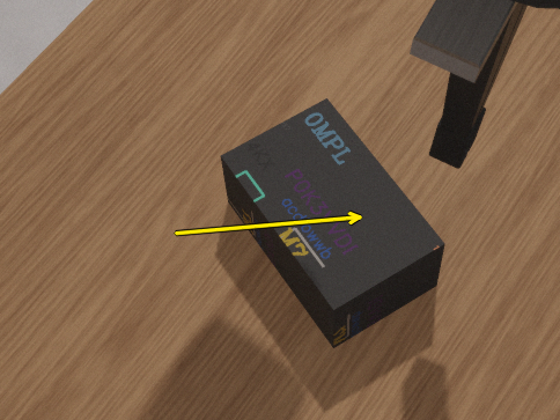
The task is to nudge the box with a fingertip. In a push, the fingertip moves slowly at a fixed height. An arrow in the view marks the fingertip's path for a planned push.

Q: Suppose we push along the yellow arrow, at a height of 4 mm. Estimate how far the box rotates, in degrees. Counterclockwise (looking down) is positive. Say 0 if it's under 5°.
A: -47
